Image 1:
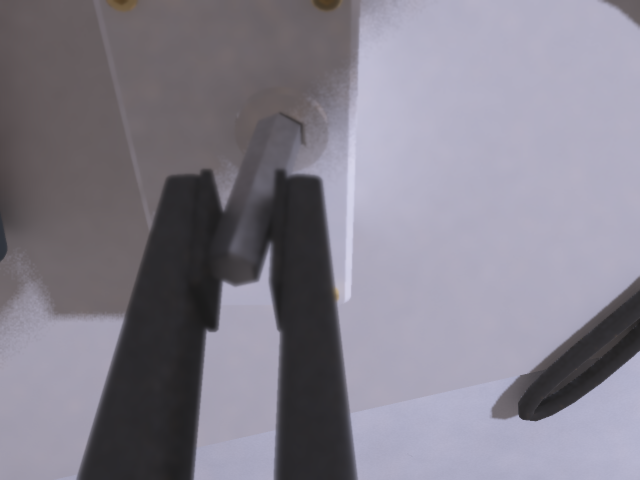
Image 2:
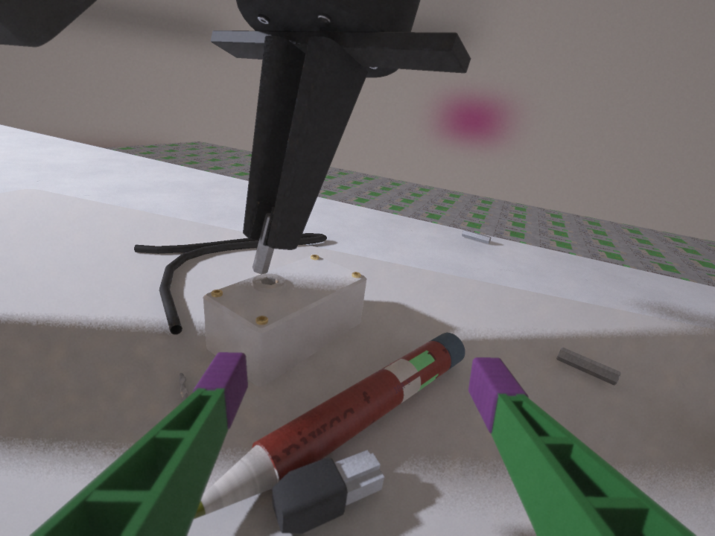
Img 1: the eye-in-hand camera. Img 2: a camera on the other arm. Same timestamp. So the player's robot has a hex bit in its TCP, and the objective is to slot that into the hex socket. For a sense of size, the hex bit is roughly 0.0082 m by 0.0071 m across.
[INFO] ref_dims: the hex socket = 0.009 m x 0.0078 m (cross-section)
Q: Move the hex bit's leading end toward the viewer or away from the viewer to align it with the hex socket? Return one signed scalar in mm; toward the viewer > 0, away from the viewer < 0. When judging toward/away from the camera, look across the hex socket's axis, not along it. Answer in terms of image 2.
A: -4
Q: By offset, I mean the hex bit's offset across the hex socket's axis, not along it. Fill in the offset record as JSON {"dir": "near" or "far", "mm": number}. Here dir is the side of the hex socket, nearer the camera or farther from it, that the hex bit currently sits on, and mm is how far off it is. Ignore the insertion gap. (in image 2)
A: {"dir": "near", "mm": 4}
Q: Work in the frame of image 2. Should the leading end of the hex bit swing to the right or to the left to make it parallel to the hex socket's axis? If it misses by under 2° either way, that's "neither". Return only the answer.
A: Right
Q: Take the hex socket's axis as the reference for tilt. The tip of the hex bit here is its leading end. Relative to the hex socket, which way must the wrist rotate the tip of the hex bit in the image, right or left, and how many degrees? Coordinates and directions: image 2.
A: Right, 13 degrees
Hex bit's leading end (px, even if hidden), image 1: (280, 130)
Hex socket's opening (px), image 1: (281, 135)
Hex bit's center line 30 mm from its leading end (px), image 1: (232, 269)
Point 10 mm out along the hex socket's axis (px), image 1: (278, 167)
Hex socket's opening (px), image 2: (269, 280)
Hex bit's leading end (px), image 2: (259, 270)
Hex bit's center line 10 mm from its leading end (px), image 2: (264, 253)
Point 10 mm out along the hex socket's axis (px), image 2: (269, 263)
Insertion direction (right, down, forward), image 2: [-0.11, 0.90, 0.43]
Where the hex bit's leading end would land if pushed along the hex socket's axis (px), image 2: (259, 283)
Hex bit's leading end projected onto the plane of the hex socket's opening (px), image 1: (282, 106)
